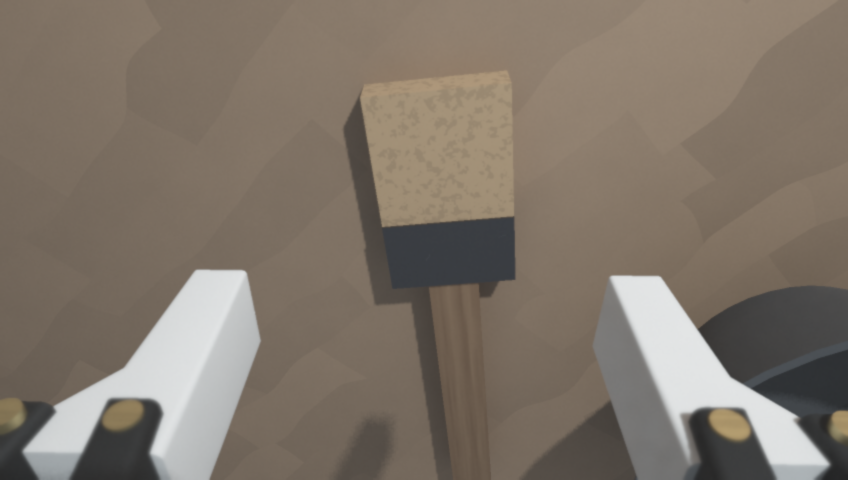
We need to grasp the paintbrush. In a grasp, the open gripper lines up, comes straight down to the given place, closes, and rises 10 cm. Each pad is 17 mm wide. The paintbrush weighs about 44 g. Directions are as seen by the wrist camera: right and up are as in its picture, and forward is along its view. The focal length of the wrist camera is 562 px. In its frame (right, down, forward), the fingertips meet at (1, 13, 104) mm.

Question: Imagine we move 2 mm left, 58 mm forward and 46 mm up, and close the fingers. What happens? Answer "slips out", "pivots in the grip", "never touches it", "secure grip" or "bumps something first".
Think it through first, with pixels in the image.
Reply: Open fingertips: (309, 123) and (531, 125)
Their height above the table: 19 mm
Way in: clear.
Between the pads: nothing. They close 7 mm short of it.
Answer: never touches it

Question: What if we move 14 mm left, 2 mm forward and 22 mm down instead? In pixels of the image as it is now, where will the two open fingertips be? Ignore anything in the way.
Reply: (181, 426) and (521, 431)

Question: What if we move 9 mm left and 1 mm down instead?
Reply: (204, 311) and (550, 316)

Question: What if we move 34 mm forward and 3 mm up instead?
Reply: (295, 281) and (556, 285)

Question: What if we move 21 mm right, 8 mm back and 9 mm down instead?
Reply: (362, 369) and (738, 375)
